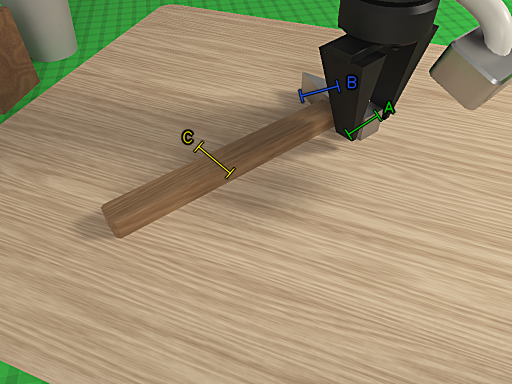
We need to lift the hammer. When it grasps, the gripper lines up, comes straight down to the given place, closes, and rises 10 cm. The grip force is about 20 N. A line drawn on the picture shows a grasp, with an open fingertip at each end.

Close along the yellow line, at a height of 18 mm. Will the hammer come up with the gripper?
No.
